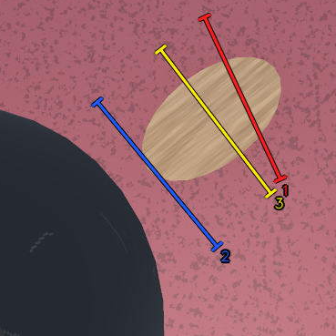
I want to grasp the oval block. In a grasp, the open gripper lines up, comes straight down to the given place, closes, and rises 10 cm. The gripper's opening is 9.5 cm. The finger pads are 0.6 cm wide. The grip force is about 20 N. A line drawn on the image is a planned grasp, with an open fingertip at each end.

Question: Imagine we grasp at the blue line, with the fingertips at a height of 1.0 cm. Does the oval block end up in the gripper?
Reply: No
